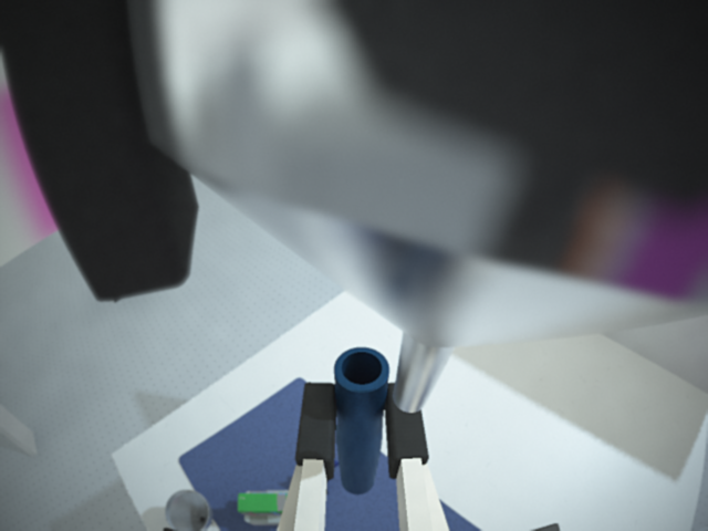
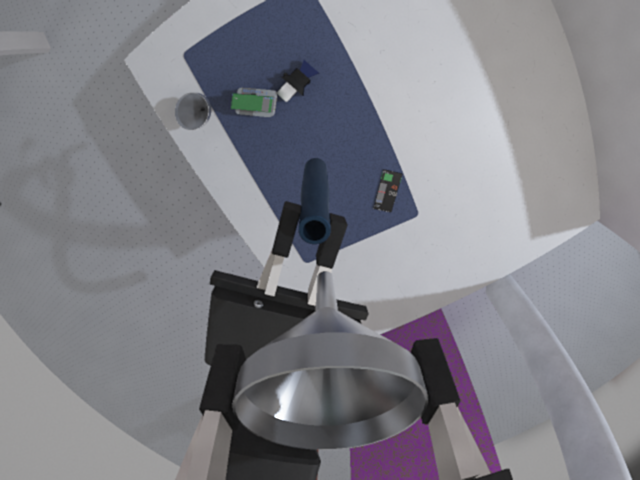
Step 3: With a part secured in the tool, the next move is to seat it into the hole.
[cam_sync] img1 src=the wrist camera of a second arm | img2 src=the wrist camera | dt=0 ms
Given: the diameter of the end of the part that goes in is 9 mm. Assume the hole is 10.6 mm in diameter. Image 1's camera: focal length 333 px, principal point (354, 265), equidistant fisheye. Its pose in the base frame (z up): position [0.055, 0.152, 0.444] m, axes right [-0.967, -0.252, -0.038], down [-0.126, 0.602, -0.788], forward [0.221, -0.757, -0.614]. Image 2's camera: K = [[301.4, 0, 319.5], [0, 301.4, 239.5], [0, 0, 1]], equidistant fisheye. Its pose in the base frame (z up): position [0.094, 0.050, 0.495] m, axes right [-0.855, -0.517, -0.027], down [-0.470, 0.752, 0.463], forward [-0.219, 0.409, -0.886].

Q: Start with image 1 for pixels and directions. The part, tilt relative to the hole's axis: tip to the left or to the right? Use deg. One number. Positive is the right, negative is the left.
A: -1
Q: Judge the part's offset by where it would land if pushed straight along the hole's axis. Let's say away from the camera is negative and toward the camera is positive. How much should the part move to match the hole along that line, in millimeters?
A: -14 mm
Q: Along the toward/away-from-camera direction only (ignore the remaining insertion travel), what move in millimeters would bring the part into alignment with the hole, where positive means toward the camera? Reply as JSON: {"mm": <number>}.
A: {"mm": -14}
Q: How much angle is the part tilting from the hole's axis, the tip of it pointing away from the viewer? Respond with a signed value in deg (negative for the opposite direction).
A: +2
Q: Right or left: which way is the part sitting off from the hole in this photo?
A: right
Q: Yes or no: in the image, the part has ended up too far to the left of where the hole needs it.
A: No
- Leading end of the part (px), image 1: (410, 396)
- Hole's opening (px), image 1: (361, 367)
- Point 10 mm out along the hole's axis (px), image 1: (362, 343)
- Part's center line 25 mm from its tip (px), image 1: (434, 319)
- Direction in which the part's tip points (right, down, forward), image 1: [-0.02, 0.76, 0.65]
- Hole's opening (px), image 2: (314, 230)
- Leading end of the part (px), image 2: (325, 277)
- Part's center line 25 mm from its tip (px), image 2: (326, 317)
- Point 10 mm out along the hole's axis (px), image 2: (314, 241)
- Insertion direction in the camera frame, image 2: [-0.01, -0.47, 0.88]
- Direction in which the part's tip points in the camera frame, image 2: [-0.01, -0.51, 0.86]
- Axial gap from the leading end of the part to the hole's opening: 12 mm
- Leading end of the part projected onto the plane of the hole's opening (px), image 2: (324, 263)
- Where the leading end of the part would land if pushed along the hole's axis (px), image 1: (403, 420)
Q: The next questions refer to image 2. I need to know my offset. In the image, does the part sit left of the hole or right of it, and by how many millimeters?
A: Right of it, 4 mm
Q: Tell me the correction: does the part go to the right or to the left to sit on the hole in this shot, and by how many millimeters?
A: To the left, 4 millimeters
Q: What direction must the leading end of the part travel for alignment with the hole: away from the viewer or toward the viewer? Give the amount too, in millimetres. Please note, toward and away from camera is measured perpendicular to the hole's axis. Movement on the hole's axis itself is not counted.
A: Toward, 18 mm
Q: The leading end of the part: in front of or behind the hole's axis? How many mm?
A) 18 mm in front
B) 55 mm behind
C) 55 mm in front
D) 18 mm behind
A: D
